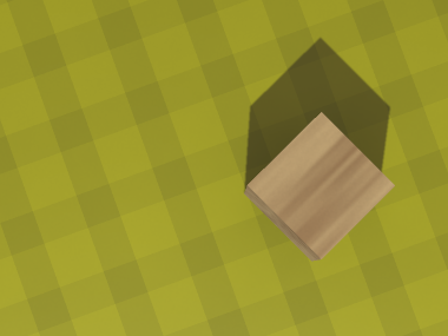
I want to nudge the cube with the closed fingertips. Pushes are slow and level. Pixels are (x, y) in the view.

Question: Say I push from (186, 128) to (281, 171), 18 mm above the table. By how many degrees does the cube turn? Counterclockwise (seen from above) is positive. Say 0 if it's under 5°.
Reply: 0

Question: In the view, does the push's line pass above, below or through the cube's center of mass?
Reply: Through it

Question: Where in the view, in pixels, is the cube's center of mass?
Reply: (316, 189)

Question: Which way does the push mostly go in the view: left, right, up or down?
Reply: right
